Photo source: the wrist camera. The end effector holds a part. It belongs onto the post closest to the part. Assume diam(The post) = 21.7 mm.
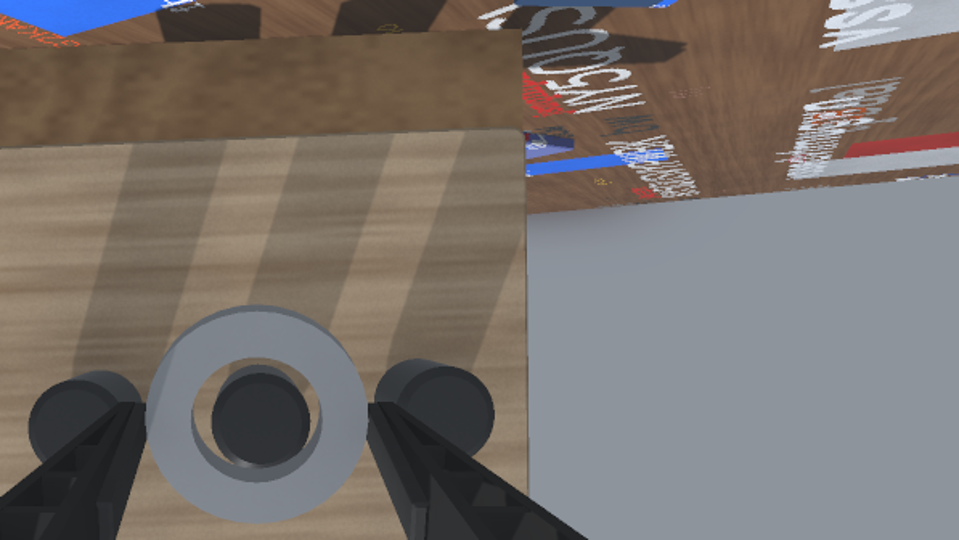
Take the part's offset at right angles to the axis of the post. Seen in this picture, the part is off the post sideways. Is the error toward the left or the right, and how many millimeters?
Toward the left, 1 mm

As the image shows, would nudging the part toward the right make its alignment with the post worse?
No

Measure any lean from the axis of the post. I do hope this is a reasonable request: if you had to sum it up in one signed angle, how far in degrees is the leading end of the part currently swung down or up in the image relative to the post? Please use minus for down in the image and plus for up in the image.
+11°

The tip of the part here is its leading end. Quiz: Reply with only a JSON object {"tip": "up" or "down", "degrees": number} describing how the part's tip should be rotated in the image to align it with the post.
{"tip": "down", "degrees": 11}

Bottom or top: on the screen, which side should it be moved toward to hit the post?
bottom

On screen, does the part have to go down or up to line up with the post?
Down

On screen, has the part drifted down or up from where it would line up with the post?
Up
